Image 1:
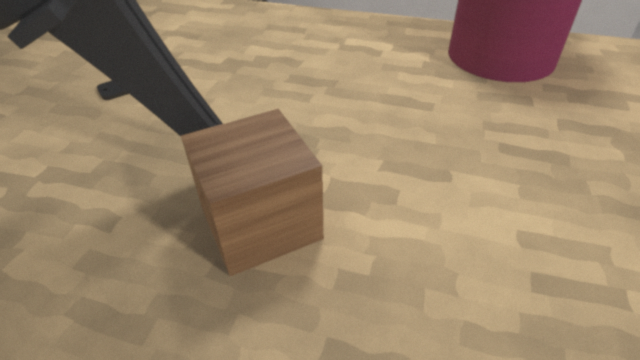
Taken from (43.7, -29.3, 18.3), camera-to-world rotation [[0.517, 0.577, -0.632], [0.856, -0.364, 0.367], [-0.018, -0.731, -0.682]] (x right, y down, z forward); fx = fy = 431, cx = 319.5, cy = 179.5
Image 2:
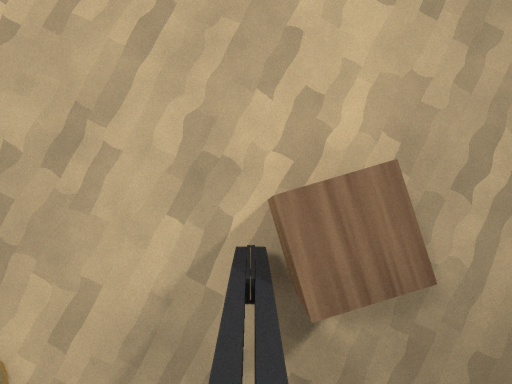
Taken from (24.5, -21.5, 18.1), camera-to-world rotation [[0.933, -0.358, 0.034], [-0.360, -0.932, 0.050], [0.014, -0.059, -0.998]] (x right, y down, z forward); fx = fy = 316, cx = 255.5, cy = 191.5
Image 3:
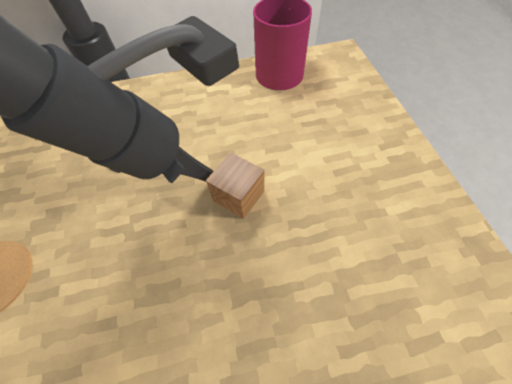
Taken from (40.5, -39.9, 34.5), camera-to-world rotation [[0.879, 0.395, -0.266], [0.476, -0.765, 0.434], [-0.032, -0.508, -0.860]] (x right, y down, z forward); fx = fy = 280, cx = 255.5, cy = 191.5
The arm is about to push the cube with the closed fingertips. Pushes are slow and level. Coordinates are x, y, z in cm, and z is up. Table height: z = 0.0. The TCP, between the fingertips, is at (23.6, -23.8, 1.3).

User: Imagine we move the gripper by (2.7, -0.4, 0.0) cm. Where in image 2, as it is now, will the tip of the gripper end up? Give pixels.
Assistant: (300, 244)

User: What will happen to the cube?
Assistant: It slides along with almost no turn.

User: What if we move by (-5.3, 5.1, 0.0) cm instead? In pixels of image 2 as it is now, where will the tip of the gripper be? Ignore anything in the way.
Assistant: (121, 202)
